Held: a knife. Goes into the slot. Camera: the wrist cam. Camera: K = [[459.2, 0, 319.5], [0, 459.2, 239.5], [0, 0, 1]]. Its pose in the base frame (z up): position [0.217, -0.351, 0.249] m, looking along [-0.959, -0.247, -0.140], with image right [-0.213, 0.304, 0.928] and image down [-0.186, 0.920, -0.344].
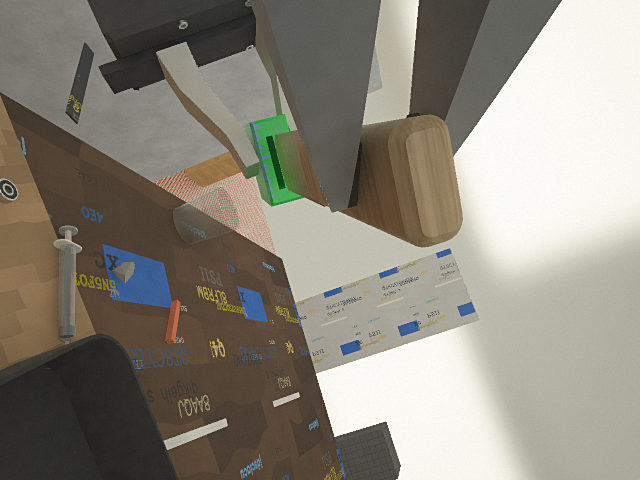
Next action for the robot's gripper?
Shift the knife 0.6 mm toward the bottom of the picture. Then guide it straight in.

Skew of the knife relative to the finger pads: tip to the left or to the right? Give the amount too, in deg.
0°

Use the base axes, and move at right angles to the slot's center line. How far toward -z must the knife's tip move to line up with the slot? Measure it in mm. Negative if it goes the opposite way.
+0.2

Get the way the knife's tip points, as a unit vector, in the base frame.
[-0.83, -0.48, -0.29]

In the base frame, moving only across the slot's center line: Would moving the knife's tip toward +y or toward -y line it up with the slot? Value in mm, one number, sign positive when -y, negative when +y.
-0.5

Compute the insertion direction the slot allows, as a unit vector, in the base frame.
[-0.83, -0.47, -0.29]
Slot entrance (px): (275, 162)
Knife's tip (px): (280, 162)
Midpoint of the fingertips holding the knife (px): (377, 192)
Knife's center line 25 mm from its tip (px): (290, 163)
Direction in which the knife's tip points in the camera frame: [-0.24, -0.18, 0.95]

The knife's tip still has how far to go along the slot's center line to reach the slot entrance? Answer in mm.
Can't tell exactly when looking along the axis: probably 11 to 35 mm. A side view would settle it.
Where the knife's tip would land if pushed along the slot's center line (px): (275, 161)
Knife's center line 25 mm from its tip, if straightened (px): (289, 163)
